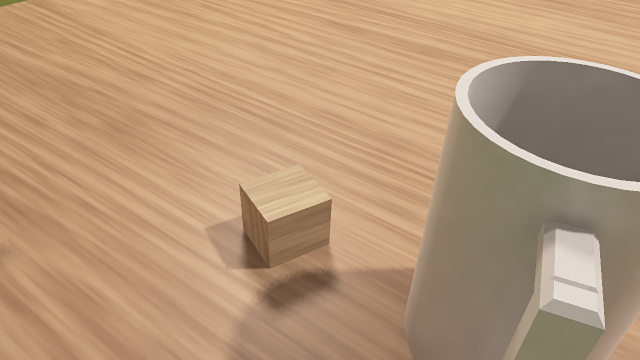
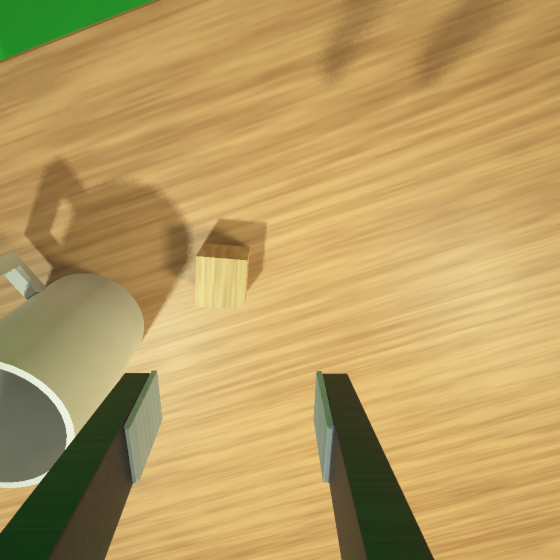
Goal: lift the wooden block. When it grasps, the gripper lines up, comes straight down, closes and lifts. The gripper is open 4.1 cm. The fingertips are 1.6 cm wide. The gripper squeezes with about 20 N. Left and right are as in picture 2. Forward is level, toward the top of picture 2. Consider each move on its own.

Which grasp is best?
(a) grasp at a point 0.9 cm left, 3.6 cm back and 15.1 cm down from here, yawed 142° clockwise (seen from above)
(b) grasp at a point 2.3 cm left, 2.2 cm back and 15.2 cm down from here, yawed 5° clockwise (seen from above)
(b)

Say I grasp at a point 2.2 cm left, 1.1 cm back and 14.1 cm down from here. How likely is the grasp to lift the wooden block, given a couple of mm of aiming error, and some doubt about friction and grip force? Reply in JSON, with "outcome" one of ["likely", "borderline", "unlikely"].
{"outcome": "likely"}

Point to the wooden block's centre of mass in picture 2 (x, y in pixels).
(223, 275)

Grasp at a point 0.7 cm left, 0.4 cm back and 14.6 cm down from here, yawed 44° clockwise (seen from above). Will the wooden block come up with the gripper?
No.

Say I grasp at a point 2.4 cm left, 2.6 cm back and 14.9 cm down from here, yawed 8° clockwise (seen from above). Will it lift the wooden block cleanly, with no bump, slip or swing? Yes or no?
Yes

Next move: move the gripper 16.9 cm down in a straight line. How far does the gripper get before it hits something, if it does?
About 13.2 cm
